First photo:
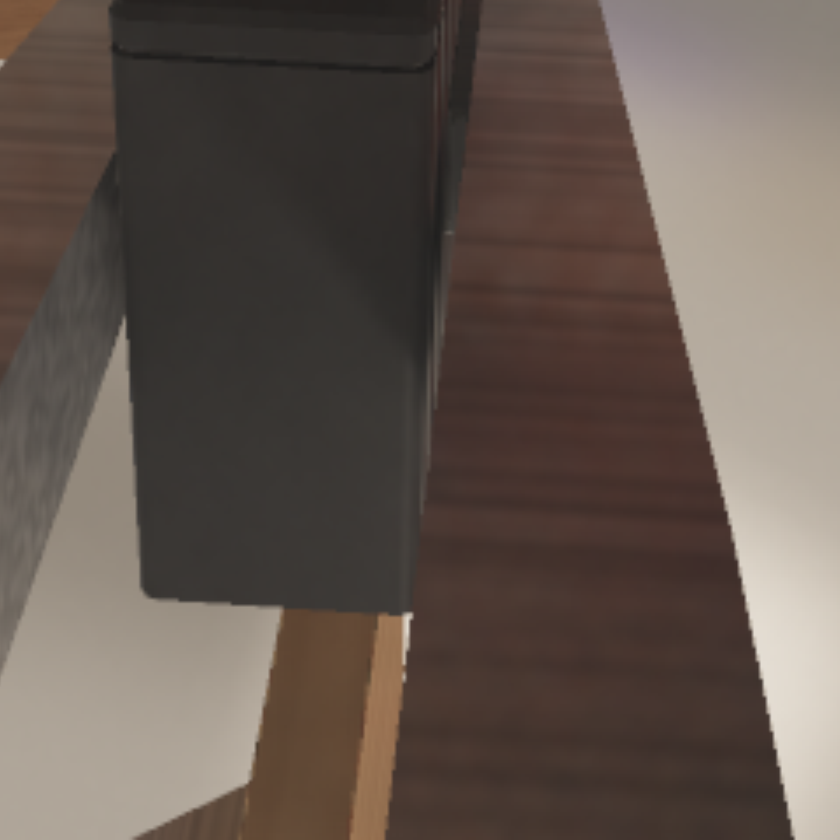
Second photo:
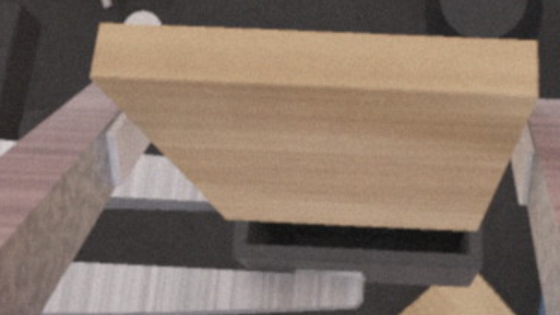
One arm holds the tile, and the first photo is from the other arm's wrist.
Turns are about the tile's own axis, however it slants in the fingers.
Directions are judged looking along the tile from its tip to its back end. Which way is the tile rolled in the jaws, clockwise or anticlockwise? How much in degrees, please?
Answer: 0°
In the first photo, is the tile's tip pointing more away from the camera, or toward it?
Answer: toward
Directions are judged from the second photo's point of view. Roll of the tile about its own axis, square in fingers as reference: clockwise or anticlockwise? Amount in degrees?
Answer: 0°
